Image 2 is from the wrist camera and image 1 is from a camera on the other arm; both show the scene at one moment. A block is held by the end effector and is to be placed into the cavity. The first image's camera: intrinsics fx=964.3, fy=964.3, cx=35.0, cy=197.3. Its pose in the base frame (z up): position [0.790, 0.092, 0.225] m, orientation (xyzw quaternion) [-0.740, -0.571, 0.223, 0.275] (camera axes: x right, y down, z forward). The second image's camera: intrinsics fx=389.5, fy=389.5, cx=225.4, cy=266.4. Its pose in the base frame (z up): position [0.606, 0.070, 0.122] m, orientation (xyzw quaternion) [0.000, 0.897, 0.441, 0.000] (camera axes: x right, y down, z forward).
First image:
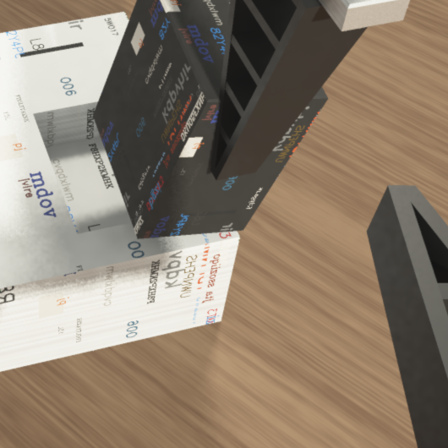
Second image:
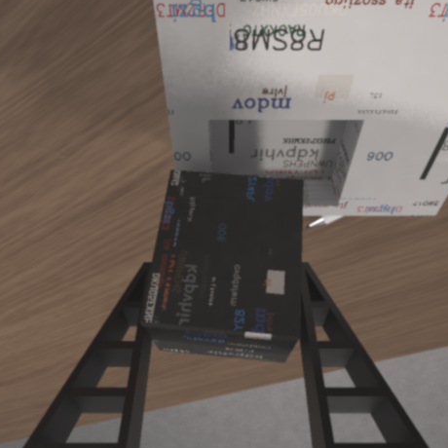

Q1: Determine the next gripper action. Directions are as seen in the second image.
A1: Tilt the block's back end 7.4° right and 11.3° toward the camera, pivoting on its leading end. Move the block 18.2 mm right and 8.3 mm toward the camera. Then push it straight in.
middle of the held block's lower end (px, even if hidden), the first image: (165, 172)
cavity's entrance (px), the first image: (115, 158)
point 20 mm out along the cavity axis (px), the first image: (118, 113)
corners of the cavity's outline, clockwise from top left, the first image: (32, 113), (148, 92), (205, 207), (77, 234)
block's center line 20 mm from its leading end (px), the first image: (186, 129)
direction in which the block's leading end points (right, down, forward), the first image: [-0.21, 0.61, 0.76]
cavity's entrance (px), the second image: (279, 167)
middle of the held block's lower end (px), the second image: (236, 201)
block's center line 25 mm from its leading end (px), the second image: (229, 256)
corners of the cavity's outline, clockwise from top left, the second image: (208, 119), (364, 119), (337, 206), (211, 206)
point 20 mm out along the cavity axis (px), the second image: (284, 202)
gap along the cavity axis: 7.9 mm
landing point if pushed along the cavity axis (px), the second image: (235, 188)
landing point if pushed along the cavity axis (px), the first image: (163, 189)
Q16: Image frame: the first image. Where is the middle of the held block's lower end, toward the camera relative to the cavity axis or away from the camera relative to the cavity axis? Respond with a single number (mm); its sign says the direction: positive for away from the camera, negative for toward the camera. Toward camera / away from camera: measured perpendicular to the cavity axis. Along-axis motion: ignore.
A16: -11.8
